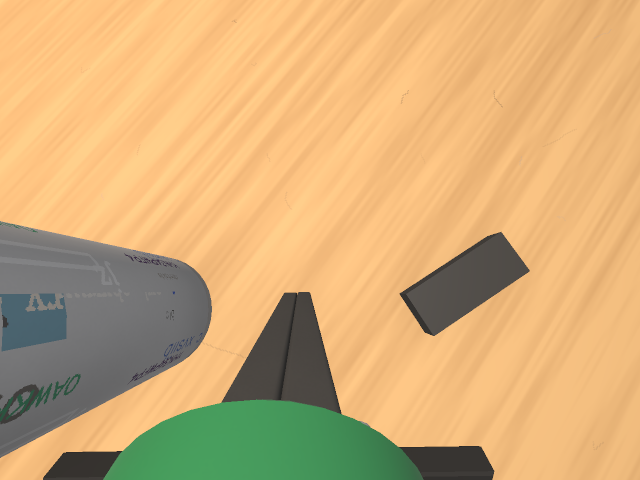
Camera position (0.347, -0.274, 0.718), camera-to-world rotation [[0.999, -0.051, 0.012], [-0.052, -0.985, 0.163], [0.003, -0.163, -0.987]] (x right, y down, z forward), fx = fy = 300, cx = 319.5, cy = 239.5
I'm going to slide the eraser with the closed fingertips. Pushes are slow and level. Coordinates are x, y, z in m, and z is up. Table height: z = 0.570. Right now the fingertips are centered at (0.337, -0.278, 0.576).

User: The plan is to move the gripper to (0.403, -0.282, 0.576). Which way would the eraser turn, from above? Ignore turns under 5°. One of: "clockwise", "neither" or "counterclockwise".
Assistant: counterclockwise

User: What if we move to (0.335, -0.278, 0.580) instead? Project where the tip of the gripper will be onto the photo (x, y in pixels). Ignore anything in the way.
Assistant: (292, 300)
